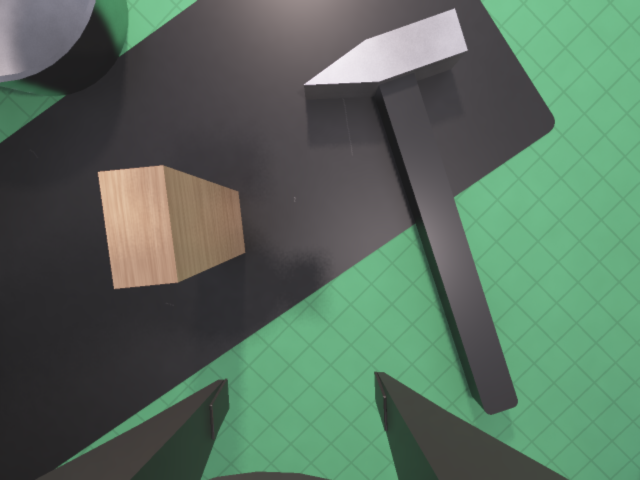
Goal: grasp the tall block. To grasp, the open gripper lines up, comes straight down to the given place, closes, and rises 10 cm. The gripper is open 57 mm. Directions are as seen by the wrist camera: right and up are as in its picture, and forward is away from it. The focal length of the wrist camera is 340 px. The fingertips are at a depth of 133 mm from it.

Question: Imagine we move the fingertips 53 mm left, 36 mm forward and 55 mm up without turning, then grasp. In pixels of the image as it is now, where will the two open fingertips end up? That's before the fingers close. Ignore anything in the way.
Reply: [142, 249] and [256, 244]

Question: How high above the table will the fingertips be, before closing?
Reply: 75 mm

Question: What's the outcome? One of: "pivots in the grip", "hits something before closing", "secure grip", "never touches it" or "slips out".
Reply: secure grip
